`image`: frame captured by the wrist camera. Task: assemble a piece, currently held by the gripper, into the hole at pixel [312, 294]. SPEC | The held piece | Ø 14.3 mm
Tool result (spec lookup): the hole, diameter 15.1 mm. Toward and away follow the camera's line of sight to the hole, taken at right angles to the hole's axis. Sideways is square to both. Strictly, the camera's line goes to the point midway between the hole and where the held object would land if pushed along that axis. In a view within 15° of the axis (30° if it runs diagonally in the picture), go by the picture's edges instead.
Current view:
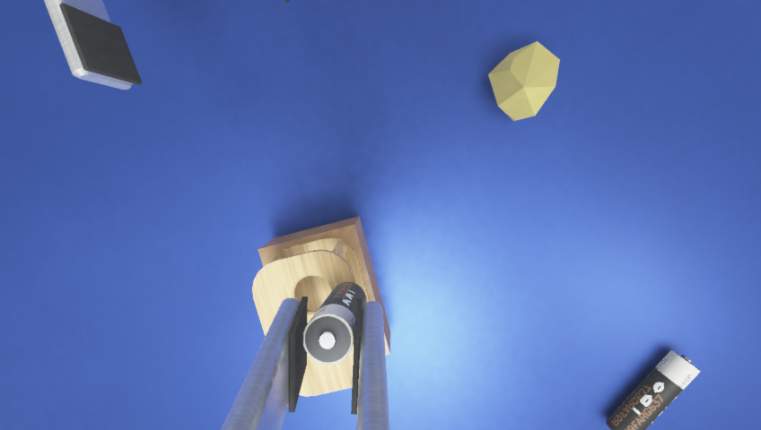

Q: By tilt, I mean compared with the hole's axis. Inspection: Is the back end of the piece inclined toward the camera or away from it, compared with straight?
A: The back end is inclined 6° toward the camera.
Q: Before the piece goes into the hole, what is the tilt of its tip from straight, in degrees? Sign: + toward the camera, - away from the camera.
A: -6°
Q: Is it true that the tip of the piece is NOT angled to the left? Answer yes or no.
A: yes
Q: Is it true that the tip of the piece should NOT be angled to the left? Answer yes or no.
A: no
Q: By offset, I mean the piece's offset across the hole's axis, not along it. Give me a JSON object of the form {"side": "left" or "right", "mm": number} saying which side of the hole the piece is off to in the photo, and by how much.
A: {"side": "right", "mm": 13.6}
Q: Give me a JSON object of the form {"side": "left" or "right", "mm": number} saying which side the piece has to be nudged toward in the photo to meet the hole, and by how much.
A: {"side": "left", "mm": 13.6}
